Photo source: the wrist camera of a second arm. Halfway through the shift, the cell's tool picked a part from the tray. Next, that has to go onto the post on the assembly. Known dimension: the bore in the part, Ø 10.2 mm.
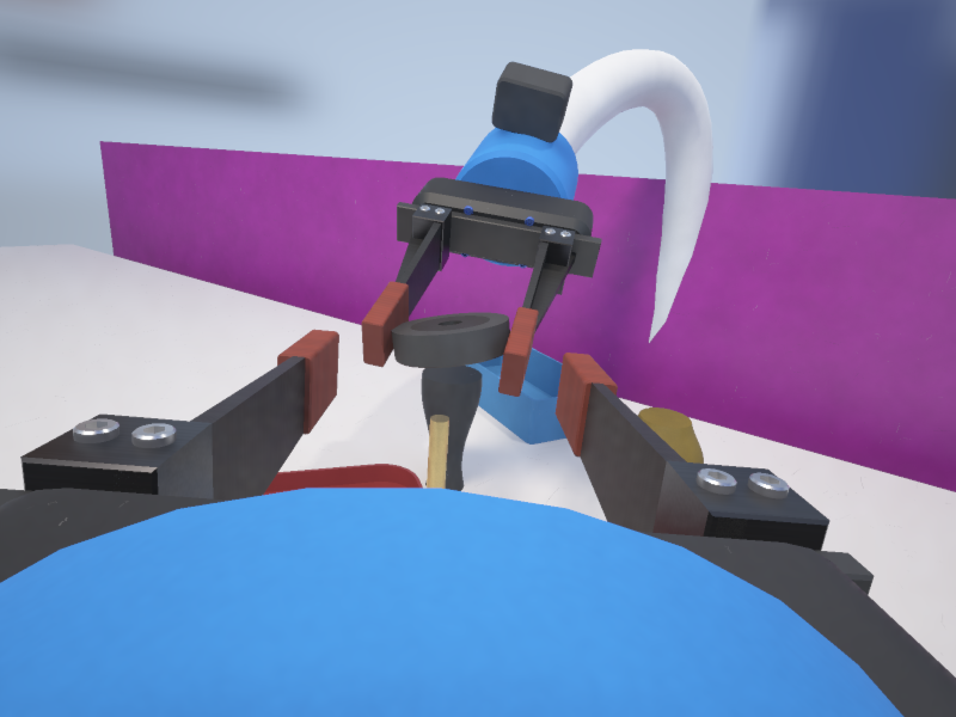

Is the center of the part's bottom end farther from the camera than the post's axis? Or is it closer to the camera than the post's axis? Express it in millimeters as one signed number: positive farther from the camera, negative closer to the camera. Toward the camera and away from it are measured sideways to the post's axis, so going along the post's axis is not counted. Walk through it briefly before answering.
Bottom at (453, 353), post at (439, 418)
Gap along the axis ≈ 29.9 mm
Pushed straight on, it lands at (449, 417)
Its miss has a component of 1.7 px farther from the camera
Scale that way ≈ 0.93 px/mm
Offset = 1.7 / 0.93 = 1.8 mm
So: 1.8
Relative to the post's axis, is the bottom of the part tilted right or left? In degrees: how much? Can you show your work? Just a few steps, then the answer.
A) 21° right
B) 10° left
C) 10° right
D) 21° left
Bottom at (453, 353)
10 mm back along its center line: (451, 330)
If it were straight, that would be at (455, 330)
The difference has a component of 4.0 px left
At about 2.37 px/mm, that's 4.0 / 2.37 = 1.7 mm
Its top leans asin(1.7 / 10) = 10° that way, so its bottom points right
So: C
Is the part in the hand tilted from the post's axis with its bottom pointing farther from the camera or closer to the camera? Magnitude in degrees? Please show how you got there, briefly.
If it were straight, the part would be seen about 73° from end-on
It's seen about 77° from end-on
Its top leans 77 - 73 = 4° farther from the camera, so its bottom points closer to the camera
So: 4° closer
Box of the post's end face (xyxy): [430, 414, 449, 422]
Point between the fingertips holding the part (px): (441, 360)
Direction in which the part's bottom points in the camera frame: [0.10, 0.97, 0.23]
